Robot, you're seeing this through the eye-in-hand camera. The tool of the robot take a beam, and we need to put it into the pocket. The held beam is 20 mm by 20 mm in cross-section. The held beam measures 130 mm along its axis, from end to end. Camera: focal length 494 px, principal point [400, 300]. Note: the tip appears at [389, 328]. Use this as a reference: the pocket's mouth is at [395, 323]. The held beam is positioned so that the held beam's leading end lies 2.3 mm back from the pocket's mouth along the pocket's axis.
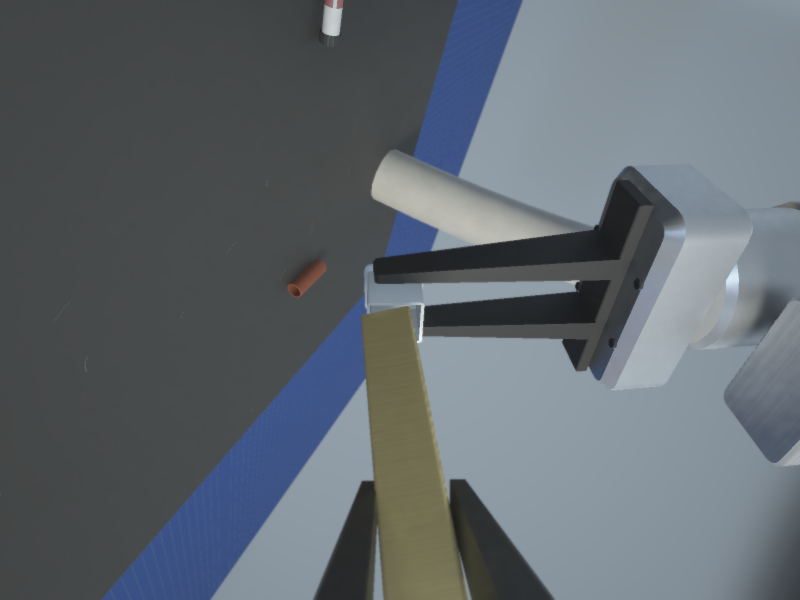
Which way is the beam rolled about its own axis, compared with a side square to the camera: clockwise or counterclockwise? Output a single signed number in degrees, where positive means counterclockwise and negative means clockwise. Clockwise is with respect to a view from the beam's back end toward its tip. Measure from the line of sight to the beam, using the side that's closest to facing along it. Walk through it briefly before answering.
Across its tip, its midline runs from [365, 333] to [413, 323]
Square to the camera, that would run from [364, 331] to [413, 324]
So it's rolled about 4° counterclockwise
Answer: +4
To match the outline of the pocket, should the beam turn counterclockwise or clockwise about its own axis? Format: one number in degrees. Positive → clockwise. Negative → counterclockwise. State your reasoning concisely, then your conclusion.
Across its tip, its midline runs from [365, 333] to [413, 323]
Matched to the pocket, that would run from [364, 329] to [413, 326]
So it's rolled about 11° counterclockwise
Answer: +11
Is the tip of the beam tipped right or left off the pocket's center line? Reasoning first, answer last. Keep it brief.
Tip at [389, 328]
50 mm back along its center line: [404, 431]
If it were straight, that would be at [392, 434]
The difference has a component of 11.6 px right
At about 3.03 px/mm, that's 11.6 / 3.03 = 3.8 mm
Its back end leans asin(3.8 / 50) = 4° that way, so its tip points left
Answer: Left
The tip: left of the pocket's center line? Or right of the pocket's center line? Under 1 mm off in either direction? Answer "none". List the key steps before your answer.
Tip at [389, 328], pocket at [395, 323]
Gap along the axis ≈ 2.3 mm
Pushed straight in, it lands at [389, 324]
Its miss has a component of 6.1 px left
Scale that way ≈ 2.44 px/mm
Offset = 6.1 / 2.44 = 2.5 mm
Answer: Left
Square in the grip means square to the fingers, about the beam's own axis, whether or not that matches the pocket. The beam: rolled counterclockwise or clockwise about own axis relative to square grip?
Counterclockwise
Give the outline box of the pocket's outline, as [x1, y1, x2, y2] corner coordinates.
[370, 305, 421, 341]
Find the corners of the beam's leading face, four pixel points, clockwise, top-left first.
[360, 315], [409, 305], [416, 340], [370, 349]
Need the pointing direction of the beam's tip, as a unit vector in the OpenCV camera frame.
[-0.11, -0.64, 0.76]
